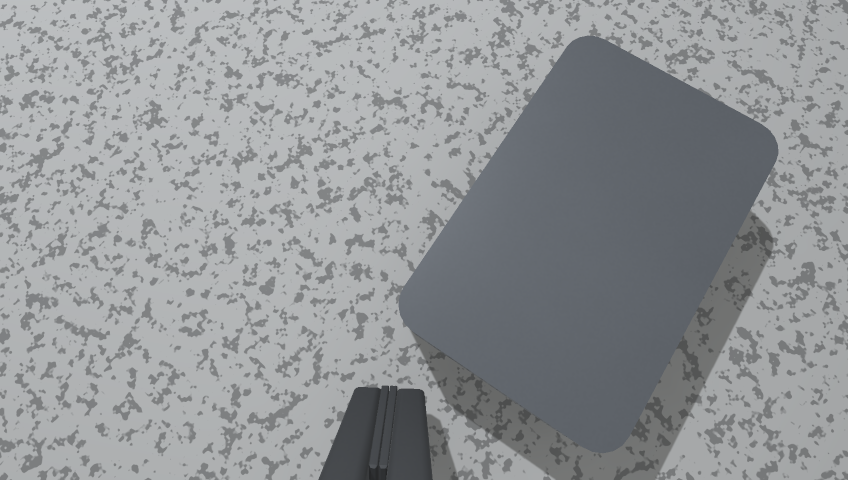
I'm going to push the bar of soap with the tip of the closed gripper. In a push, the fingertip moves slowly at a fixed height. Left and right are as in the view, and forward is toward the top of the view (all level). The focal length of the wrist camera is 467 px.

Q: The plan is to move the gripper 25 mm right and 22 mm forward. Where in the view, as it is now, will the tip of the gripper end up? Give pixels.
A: (487, 313)

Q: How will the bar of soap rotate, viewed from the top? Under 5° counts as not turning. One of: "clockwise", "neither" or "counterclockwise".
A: neither
